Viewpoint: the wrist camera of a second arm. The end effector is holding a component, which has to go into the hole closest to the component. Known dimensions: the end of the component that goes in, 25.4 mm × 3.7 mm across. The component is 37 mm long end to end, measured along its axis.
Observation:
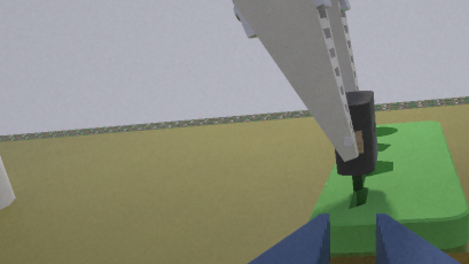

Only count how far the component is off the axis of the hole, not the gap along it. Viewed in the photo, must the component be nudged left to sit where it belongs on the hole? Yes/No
Yes
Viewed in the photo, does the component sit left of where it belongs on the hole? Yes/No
No
